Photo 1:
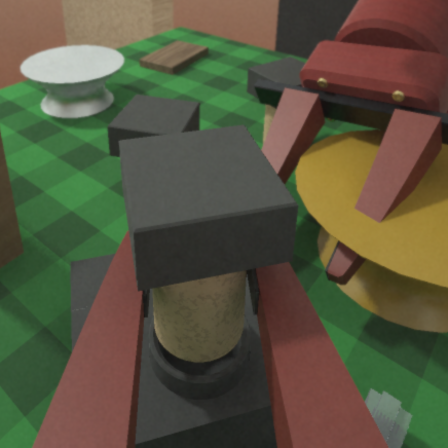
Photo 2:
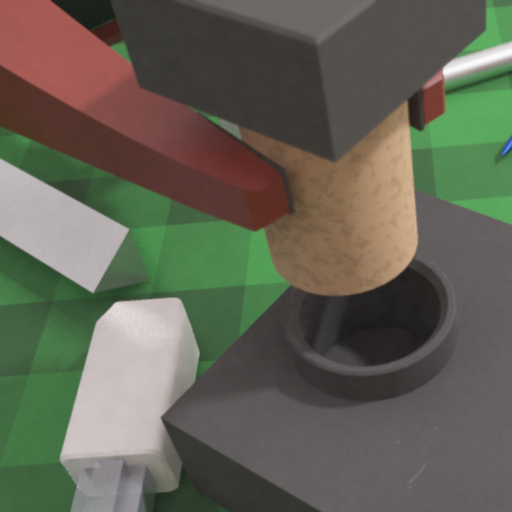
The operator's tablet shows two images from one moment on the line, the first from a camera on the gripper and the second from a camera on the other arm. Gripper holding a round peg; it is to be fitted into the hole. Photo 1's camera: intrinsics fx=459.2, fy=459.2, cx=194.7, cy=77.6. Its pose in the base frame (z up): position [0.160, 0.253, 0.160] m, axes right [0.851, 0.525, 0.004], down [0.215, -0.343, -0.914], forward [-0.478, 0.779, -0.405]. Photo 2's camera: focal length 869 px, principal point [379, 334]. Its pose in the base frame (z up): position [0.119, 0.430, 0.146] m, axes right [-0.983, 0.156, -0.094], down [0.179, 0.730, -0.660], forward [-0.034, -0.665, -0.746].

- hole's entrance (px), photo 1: [199, 330]
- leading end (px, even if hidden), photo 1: [198, 322]
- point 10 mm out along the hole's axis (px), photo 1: [200, 305]
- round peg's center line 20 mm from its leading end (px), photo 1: [198, 265]
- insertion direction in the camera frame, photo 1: [0.00, 0.91, 0.40]
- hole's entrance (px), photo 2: [368, 305]
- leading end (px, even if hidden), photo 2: [344, 248]
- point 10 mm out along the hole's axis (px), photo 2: [361, 262]
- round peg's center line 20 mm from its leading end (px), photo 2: [328, 145]
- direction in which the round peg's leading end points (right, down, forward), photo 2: [0.09, 0.66, 0.74]
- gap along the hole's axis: 9.7 mm
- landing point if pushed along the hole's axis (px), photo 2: [351, 290]
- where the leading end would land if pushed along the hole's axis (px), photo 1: [198, 346]

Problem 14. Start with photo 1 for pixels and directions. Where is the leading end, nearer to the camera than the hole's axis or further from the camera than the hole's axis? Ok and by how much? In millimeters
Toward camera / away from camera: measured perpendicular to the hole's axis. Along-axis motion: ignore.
nearer, 4.8 mm
